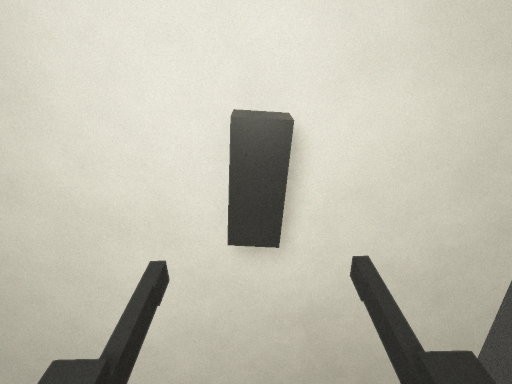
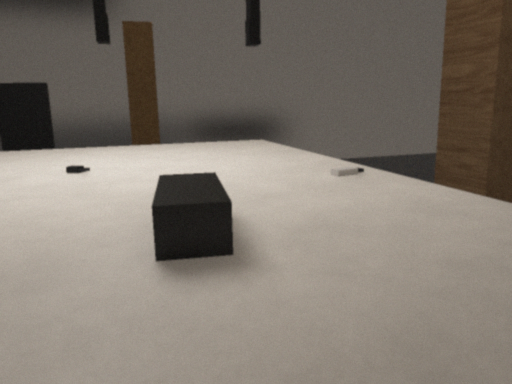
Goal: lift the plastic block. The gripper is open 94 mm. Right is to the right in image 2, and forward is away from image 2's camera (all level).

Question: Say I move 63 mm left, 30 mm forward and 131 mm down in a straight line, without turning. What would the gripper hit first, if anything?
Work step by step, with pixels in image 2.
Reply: Path of the gripper's tip: (181, 44) to (121, 218)
Height above the table: 135 mm to 3 mm
After 113 mm, a finger hits the plastic block at (193, 176).
Answer: The plastic block
